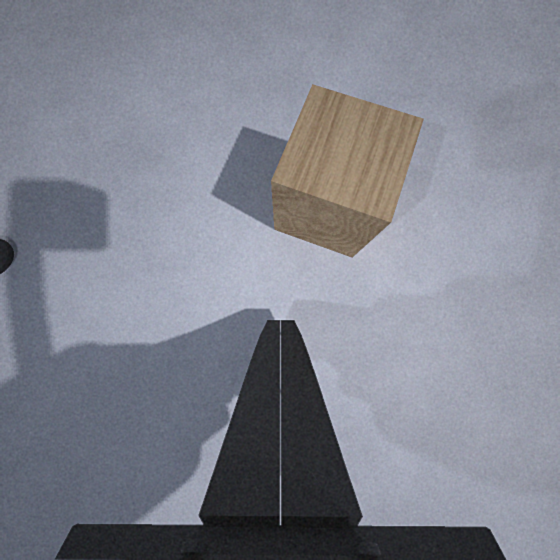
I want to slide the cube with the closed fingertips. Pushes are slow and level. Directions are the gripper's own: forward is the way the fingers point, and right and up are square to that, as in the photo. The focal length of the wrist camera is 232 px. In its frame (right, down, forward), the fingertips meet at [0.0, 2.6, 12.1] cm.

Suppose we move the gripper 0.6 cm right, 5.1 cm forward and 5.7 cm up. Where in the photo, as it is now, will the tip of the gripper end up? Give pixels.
[291, 194]

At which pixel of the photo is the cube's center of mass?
[335, 184]

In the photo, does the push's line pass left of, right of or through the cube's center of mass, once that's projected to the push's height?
Left of it

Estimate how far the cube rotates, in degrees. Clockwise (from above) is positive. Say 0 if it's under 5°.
32

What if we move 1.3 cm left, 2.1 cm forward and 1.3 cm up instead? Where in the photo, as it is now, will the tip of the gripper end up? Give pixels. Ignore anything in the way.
[258, 285]

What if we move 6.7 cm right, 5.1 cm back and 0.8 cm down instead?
[472, 448]

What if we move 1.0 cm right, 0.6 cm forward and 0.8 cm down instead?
[299, 332]

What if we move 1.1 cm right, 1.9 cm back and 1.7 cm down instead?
[303, 383]

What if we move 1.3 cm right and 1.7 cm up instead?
[308, 302]
